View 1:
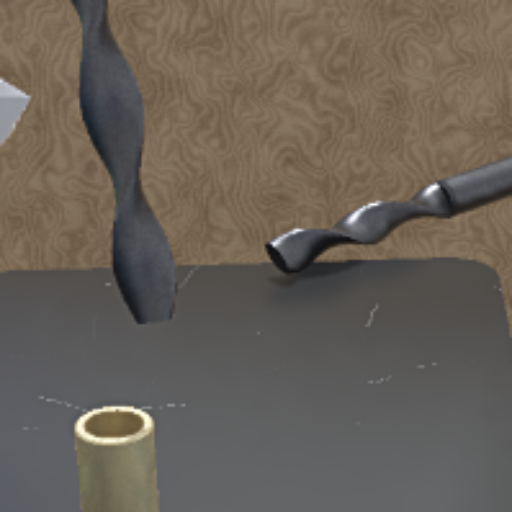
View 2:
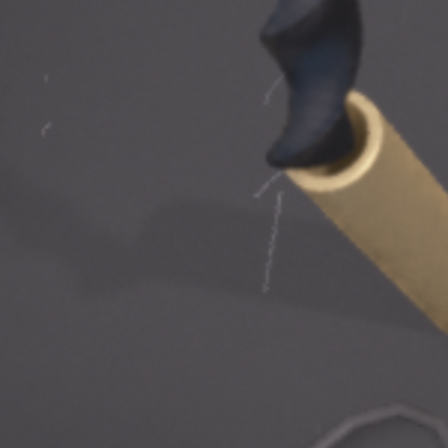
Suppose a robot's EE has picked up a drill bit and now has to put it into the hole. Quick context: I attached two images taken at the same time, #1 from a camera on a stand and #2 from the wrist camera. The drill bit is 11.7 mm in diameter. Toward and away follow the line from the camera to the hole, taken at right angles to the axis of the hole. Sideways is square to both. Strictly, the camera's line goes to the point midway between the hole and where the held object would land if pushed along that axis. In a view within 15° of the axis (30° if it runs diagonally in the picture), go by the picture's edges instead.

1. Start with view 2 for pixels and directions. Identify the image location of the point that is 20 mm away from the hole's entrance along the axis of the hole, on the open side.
x=271, y=75
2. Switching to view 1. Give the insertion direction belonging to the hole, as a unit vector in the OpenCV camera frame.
[0.05, 0.80, 0.60]
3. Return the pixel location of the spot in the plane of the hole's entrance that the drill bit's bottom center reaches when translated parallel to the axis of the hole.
x=159, y=404
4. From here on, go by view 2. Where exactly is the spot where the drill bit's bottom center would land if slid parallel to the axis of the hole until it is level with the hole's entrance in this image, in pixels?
x=360, y=203
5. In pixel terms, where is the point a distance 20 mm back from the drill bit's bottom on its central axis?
x=310, y=69
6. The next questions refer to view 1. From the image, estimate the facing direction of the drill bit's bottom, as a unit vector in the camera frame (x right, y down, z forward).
[0.20, 0.94, 0.28]
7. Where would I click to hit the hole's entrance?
x=113, y=424
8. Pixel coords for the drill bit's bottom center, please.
x=154, y=320
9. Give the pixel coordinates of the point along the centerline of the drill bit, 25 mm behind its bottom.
x=128, y=187
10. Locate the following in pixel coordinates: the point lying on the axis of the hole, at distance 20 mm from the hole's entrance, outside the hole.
x=106, y=328
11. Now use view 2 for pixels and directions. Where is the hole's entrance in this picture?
x=328, y=138
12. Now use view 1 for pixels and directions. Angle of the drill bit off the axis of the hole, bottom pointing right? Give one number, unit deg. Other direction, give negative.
8
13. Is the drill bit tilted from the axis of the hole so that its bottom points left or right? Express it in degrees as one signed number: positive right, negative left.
8
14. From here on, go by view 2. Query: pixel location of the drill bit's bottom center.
x=310, y=150
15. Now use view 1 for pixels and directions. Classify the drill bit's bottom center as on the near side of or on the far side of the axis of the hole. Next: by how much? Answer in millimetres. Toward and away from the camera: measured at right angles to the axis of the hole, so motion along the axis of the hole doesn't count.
6.8 mm to the far side
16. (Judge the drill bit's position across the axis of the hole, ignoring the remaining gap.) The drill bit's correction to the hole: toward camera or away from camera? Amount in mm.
Toward camera, 6.8 mm.
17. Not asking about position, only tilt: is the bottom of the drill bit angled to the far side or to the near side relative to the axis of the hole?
Near side
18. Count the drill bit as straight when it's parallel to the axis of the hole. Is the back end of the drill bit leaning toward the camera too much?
No
